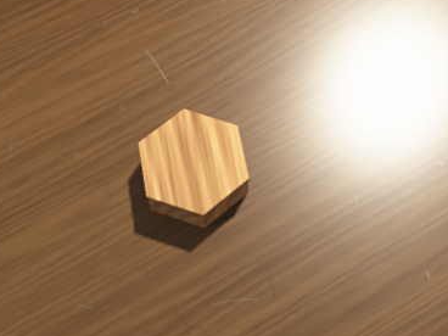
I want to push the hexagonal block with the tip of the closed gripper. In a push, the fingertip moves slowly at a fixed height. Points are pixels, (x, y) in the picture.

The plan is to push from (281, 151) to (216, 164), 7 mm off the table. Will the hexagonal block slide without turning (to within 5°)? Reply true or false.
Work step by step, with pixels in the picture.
In the picture, it goes mostly left.
The center of mass is at (194, 168).
The push's line passes through the center of mass.
Pushing left, through the center of mass, slides it with almost no turn.
Answer: true
